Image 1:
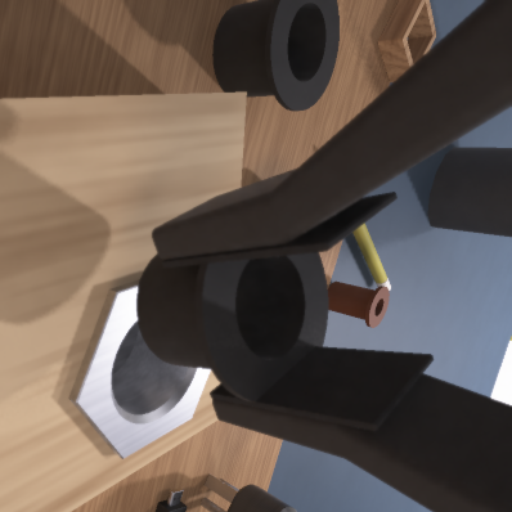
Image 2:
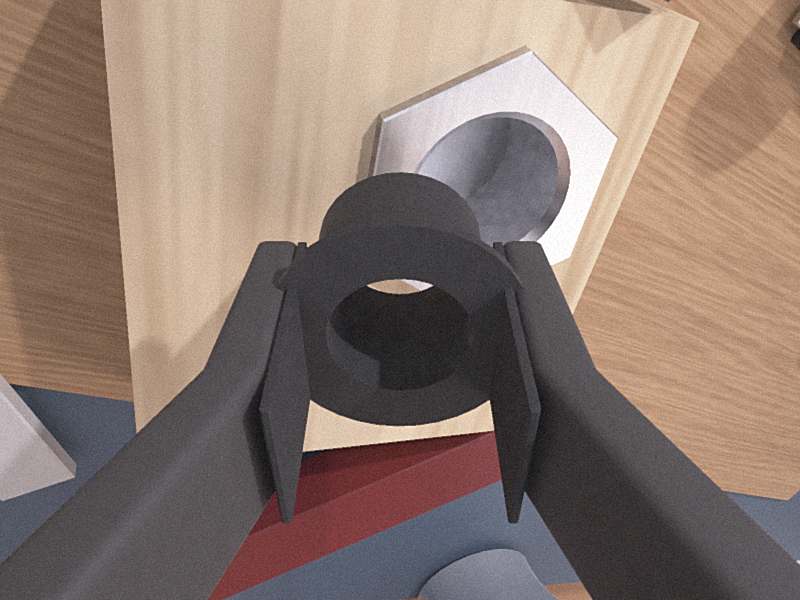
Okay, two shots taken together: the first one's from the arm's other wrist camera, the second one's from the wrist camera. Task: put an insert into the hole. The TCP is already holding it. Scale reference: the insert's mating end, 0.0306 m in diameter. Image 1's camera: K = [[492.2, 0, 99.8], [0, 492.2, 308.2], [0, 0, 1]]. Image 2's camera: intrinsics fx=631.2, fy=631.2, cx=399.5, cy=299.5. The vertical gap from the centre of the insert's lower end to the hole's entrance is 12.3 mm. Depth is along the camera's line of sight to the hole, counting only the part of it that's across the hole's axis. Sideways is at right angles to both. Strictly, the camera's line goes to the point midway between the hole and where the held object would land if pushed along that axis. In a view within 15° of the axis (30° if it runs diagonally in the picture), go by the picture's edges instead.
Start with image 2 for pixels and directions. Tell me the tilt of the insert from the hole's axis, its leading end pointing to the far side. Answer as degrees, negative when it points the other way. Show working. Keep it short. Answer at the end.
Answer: Leading end at (399, 245)
20 mm back along its center line: (399, 311)
If it were straight, that would be at (434, 310)
The difference has a component of 14.4 px to the near side
At about 4.45 px/mm, that's 14.4 / 4.45 = 3.2 mm
Its back end leans asin(3.2 / 20) = 9° that way, so its leading end points to the far side
Final answer: 9
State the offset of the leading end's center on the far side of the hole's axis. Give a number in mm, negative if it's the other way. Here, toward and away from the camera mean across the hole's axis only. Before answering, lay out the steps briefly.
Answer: Image 2: leading end at (399, 245), hole at (489, 198)
Image 1: leading end at (183, 305), hole at (159, 363)
Let g be the gap along the axis, d the offset away from image 2's camera, and s the offset to the right in image 2
s ≈ -20.0 mm
In image 2 it looks -3.9 mm out along the axis: 0.62 g + 0.78 d + 0.09 s = -3.9
In image 1 it looks -1.0 mm out along the axis: 0.79 g - 0.12 d + 0.61 s = -1.0
Solving: g = 12.3 mm, d = -12.5 mm
Final answer: -12.5
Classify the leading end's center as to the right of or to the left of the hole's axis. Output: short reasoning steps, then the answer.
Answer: Leading end at (399, 245), hole at (489, 198)
Gap along the axis ≈ 12.3 mm
Pushed straight in, it lands at (382, 213)
Its miss has a component of 96.8 px left
Scale that way ≈ 4.83 px/mm
Offset = 96.8 / 4.83 = 20.0 mm
Final answer: left
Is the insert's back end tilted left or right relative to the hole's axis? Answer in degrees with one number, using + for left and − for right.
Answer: 14
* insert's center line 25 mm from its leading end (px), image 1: (265, 304)
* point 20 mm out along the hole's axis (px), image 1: (214, 390)
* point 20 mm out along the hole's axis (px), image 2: (530, 248)
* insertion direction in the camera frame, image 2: [-0.29, -0.60, 0.75]
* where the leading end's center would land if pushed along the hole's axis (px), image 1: (149, 293)
